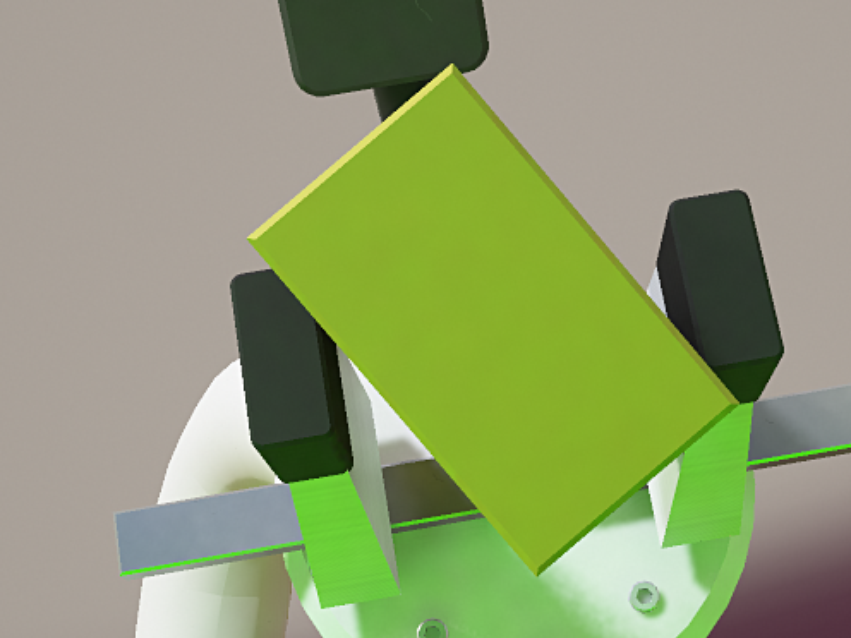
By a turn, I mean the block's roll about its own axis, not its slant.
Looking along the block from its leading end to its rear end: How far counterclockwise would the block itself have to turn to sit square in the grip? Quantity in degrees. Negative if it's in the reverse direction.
-31

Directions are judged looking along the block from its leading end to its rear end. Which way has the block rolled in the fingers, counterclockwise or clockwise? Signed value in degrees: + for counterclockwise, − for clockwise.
31

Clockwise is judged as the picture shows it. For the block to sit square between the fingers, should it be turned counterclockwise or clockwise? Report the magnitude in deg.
31° clockwise
